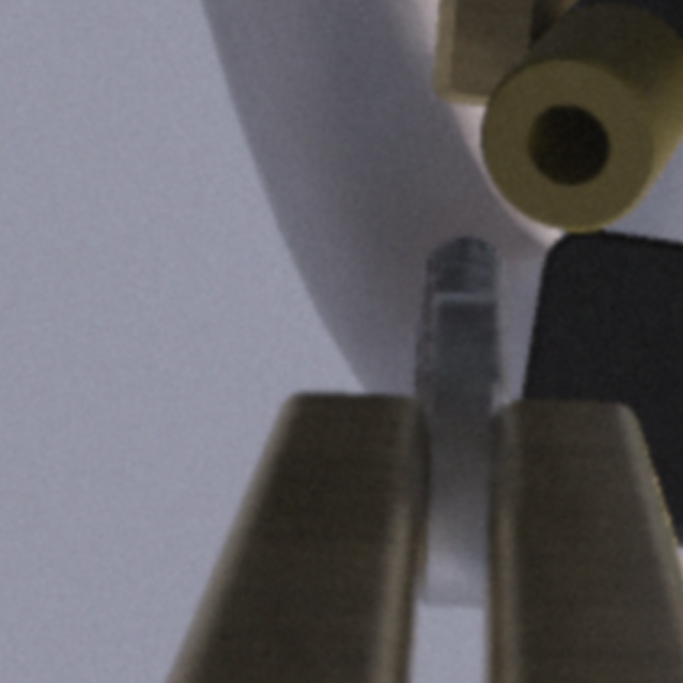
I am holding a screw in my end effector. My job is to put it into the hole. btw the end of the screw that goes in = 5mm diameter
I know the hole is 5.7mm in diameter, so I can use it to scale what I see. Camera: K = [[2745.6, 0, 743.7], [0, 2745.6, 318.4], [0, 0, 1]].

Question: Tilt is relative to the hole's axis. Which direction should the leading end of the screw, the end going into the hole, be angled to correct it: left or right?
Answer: right
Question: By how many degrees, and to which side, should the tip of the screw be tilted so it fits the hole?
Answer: 14° to the right
